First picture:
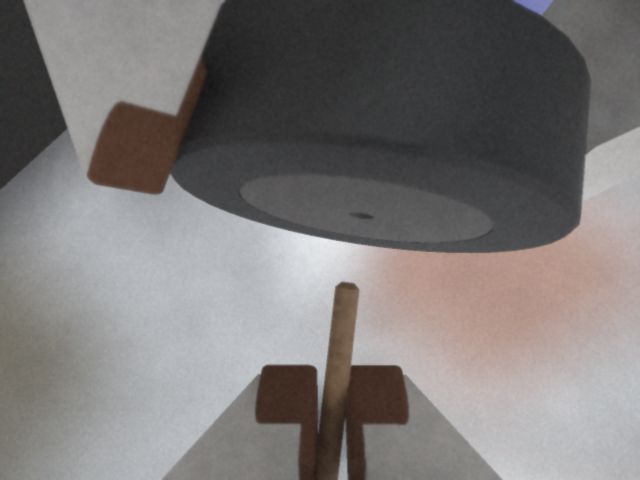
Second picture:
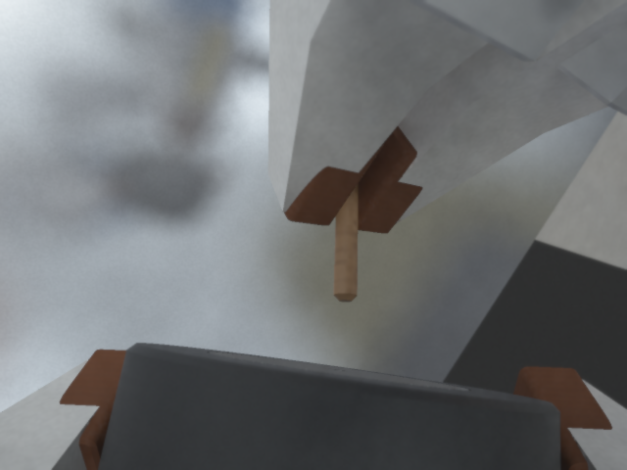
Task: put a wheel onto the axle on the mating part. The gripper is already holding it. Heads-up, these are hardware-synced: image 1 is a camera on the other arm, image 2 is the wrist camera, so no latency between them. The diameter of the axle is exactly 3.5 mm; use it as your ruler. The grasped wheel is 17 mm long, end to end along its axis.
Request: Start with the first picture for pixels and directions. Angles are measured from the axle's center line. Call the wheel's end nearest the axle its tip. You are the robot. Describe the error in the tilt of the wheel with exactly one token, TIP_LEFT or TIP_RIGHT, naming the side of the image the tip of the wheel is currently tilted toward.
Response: TIP_LEFT

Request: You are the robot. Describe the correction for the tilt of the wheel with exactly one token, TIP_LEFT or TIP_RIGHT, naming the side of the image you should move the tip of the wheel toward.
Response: TIP_RIGHT

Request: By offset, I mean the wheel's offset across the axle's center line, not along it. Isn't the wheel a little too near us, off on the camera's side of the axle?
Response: No

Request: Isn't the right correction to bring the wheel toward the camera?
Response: Yes

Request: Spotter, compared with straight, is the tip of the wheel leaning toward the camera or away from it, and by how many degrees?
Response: Toward the camera, 6°
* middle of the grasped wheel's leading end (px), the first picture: x=361, y=215
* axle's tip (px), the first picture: x=348, y=282
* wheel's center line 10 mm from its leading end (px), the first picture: x=371, y=151
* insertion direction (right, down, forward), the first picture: [-0.12, 0.99, -0.04]
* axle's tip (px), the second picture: x=345, y=301
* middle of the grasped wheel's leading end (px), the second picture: x=335, y=369
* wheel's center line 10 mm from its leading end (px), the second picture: x=326, y=446
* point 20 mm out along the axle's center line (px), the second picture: x=342, y=449
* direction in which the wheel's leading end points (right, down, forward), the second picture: [0.14, -0.96, 0.26]
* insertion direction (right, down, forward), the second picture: [0.04, -0.94, 0.33]
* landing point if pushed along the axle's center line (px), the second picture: x=337, y=300
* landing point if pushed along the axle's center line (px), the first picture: x=354, y=282

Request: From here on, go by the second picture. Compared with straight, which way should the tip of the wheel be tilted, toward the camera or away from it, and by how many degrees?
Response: Away from the camera, 4°

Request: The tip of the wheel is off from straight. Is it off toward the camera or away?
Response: toward
